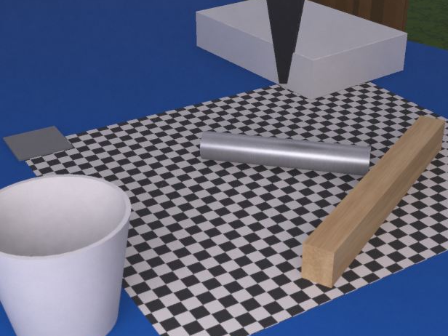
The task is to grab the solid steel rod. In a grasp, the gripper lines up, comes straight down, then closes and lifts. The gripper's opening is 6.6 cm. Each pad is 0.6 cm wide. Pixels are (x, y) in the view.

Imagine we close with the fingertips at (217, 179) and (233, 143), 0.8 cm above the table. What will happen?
It swings in the fingers, since they grip too far from its center of mass.
